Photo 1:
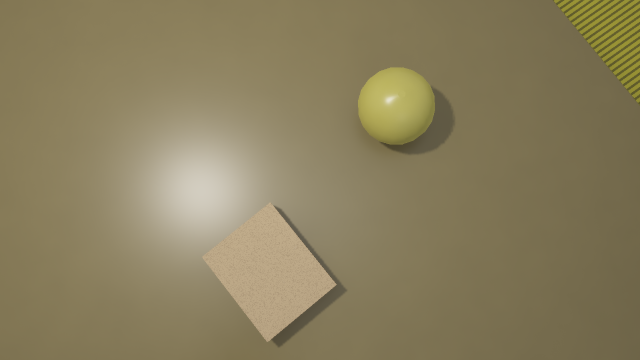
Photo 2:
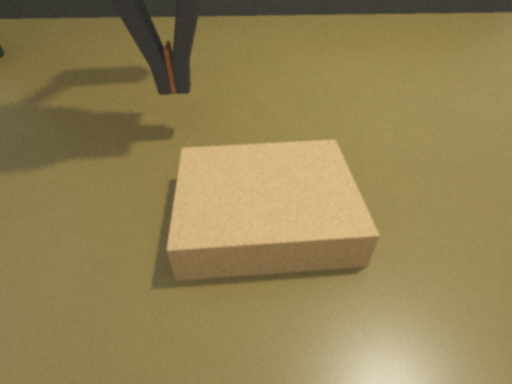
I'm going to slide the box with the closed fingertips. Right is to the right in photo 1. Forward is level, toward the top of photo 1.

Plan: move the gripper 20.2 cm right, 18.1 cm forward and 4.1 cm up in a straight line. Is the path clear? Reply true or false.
true
